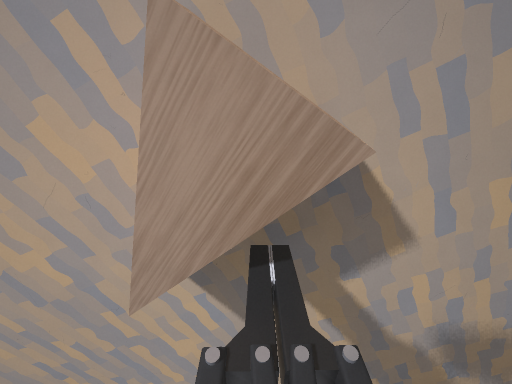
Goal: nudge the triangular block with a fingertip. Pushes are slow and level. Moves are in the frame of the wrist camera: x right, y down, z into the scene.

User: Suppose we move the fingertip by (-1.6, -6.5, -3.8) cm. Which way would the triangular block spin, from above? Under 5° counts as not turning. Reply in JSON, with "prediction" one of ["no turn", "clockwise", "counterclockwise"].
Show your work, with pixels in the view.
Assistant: The push goes from (269, 257) to (229, 102).
In the view, it goes mostly up.
The center of mass is at (217, 166). Projected to the push's height, it's at (218, 162).
The push's line passes right of the center of mass.
Pushing up, right of the center of mass, turns it counterclockwise.
Answer: {"prediction": "counterclockwise"}
